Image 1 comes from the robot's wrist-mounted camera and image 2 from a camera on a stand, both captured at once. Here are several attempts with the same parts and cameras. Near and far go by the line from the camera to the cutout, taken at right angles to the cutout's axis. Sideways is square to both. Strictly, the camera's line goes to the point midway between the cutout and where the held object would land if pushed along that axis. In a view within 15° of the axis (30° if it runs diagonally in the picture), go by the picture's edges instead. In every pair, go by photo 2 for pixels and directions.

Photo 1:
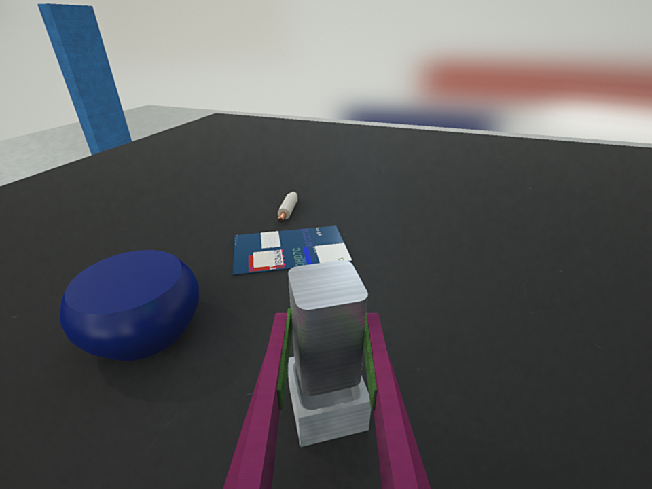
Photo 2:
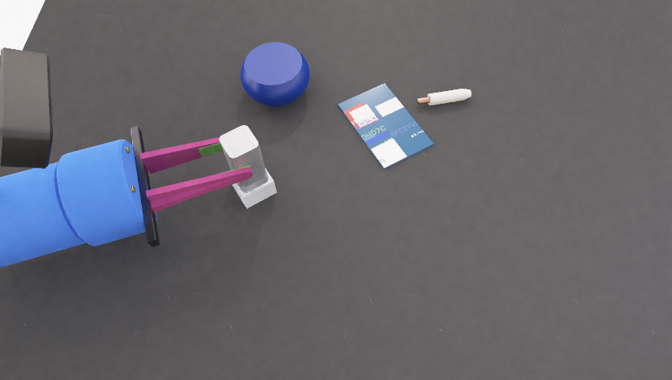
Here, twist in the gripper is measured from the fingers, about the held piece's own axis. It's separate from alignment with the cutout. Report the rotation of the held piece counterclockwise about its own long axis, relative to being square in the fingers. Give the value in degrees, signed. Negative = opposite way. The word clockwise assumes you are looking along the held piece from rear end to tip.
14

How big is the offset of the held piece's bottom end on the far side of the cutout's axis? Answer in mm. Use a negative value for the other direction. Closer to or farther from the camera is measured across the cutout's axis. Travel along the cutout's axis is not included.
0

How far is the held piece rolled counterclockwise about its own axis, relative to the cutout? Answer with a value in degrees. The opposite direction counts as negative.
0

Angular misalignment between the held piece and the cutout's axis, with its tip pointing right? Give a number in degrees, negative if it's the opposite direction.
0

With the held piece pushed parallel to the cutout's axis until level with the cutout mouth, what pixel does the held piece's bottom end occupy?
(250, 176)

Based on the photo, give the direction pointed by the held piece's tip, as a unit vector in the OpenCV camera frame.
[0.01, 0.49, 0.87]

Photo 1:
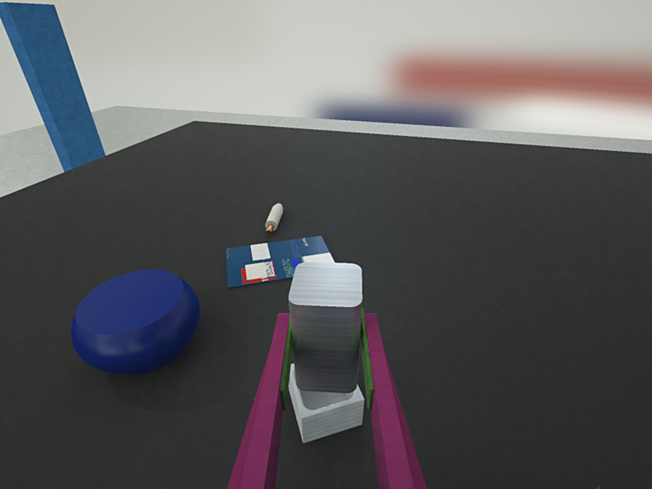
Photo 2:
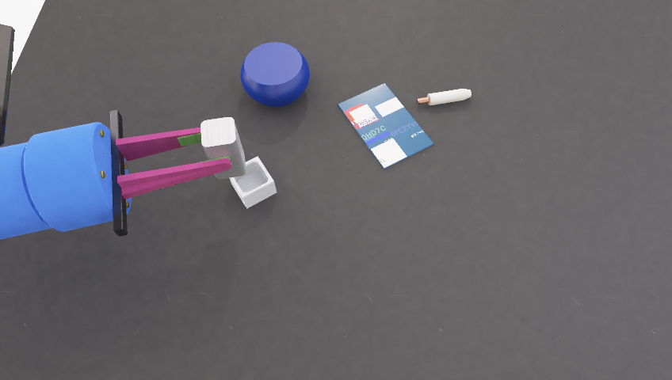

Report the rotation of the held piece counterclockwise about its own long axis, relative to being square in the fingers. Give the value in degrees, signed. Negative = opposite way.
-4

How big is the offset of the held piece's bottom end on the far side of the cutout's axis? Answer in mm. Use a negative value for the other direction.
0

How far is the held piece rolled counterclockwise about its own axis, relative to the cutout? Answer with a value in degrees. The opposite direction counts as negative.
-22

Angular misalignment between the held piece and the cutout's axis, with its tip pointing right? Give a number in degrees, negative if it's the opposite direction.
0

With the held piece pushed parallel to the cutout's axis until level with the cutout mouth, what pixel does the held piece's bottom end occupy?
(236, 181)

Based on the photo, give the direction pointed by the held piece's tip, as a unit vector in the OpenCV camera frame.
[0.01, 0.50, 0.86]

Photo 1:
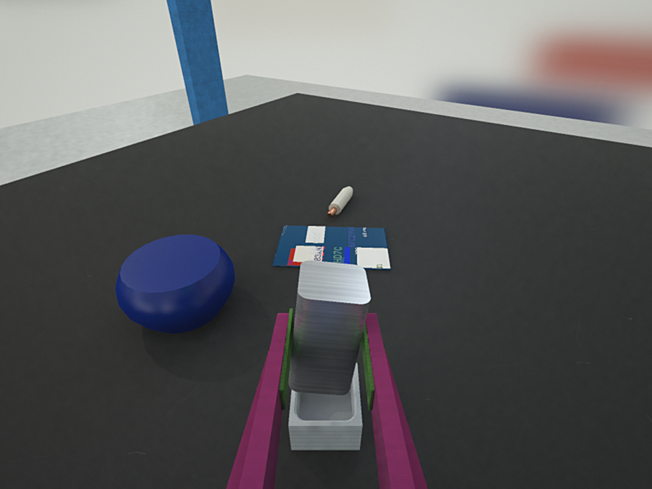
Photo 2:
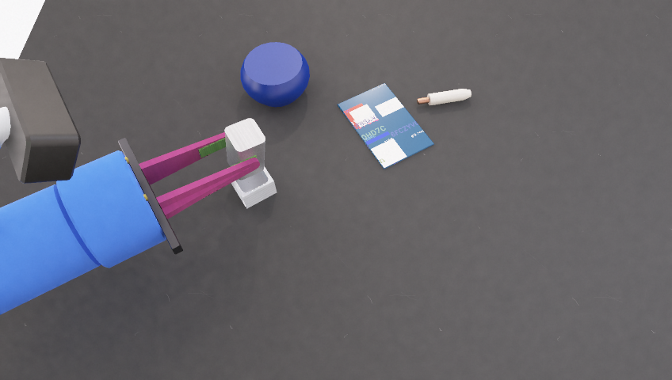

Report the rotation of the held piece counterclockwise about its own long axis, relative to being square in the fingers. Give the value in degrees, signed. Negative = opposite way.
0

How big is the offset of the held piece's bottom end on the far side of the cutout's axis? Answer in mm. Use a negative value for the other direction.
2

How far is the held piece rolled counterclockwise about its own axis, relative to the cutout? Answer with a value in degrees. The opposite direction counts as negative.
0

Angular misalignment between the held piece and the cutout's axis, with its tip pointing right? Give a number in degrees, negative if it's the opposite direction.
-8

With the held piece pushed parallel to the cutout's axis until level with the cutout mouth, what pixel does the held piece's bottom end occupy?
(249, 174)

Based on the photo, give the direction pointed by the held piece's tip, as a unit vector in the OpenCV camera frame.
[-0.15, 0.45, 0.88]

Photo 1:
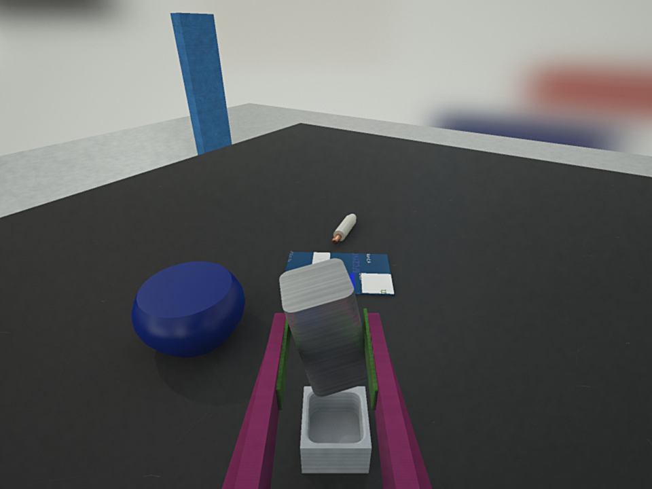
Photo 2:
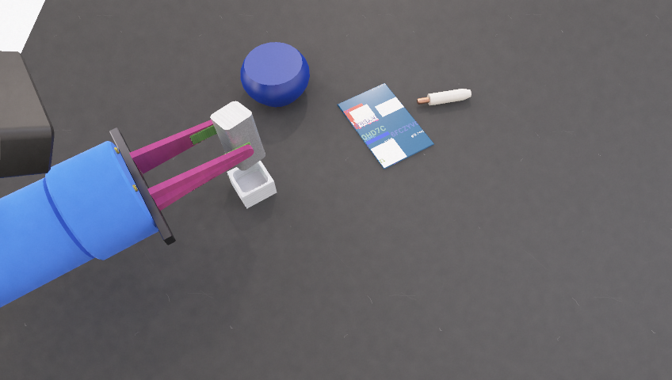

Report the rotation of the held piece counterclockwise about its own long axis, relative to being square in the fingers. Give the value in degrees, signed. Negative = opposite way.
11

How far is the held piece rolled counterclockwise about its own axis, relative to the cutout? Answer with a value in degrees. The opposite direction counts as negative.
11

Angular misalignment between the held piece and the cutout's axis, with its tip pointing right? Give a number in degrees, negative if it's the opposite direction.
2

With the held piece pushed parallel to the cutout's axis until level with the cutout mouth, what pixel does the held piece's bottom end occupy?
(252, 176)

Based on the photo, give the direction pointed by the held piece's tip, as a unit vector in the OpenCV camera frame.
[0.12, 0.63, 0.76]

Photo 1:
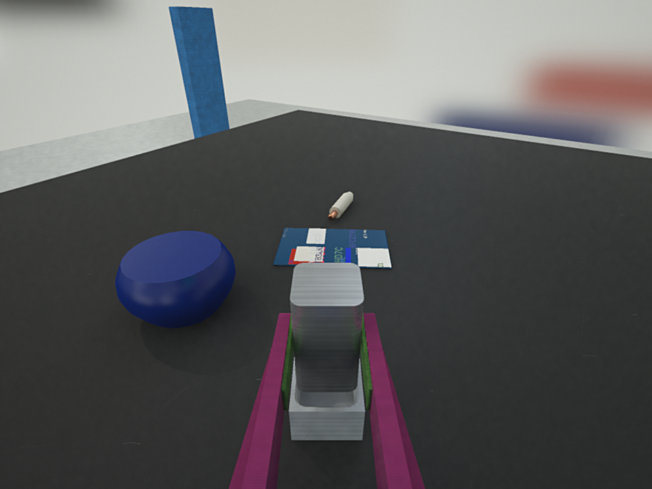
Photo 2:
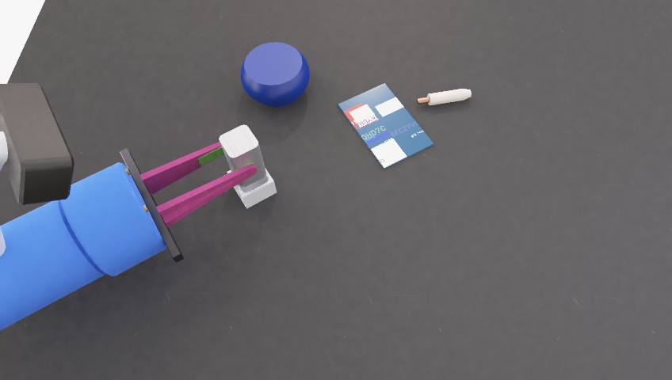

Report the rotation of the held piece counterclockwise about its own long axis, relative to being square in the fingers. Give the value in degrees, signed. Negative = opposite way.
0

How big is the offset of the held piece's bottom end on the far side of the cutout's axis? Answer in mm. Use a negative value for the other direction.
0

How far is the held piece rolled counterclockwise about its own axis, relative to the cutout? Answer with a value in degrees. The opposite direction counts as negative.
0

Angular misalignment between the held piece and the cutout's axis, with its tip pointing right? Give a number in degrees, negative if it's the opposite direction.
0

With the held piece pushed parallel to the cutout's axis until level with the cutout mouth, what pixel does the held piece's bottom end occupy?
(250, 176)

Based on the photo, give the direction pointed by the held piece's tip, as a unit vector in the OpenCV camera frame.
[0.02, 0.49, 0.87]

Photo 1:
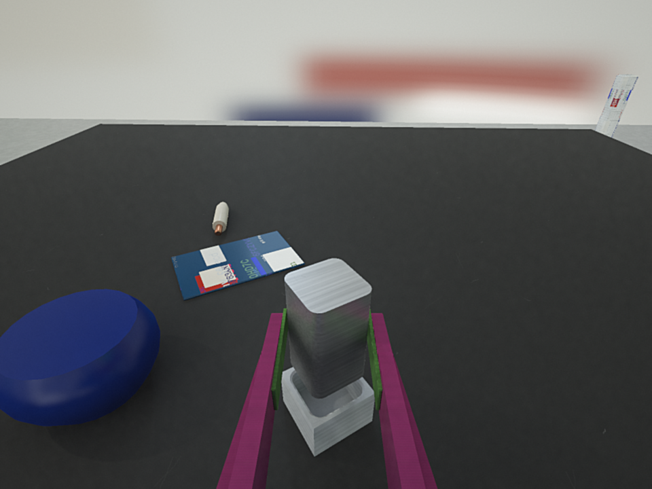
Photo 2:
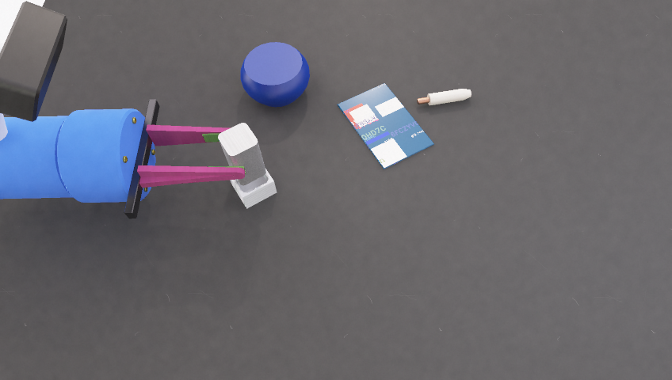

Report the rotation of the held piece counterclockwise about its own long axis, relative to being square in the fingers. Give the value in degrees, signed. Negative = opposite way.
31

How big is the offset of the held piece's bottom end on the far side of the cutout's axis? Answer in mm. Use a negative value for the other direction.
0

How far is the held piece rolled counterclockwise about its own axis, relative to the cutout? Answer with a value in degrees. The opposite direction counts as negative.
0

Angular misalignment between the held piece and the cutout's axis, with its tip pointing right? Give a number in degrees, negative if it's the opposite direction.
0

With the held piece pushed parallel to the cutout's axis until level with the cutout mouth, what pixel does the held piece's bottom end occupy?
(250, 176)

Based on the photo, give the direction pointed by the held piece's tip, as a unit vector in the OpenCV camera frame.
[0.02, 0.49, 0.87]
